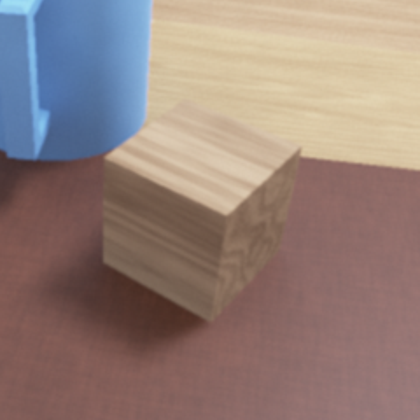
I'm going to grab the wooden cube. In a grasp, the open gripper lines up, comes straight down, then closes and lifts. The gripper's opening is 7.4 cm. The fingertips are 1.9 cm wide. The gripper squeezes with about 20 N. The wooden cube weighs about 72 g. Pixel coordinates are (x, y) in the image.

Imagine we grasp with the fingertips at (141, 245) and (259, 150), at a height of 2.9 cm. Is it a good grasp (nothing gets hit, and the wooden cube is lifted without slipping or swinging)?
Yes.
